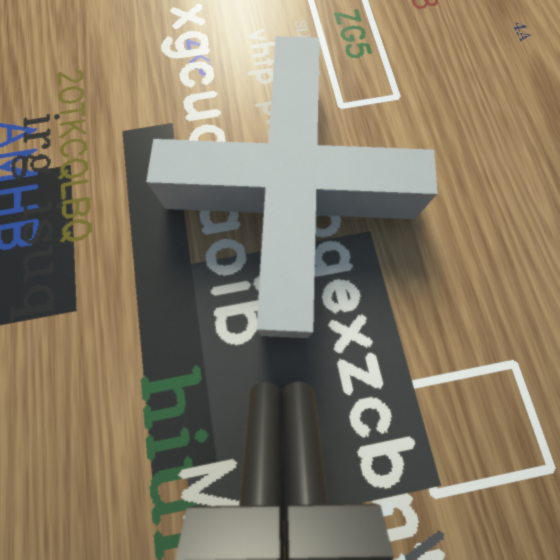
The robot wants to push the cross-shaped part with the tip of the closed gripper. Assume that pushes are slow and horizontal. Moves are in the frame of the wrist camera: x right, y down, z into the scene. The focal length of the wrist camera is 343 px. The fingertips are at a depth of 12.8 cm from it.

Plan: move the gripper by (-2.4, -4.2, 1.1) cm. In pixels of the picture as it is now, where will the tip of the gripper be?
(222, 278)

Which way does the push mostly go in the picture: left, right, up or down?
up

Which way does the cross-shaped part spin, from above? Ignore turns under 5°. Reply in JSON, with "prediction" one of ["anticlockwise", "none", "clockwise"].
{"prediction": "clockwise"}

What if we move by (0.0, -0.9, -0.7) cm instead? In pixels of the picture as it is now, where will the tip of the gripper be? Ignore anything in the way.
(281, 370)
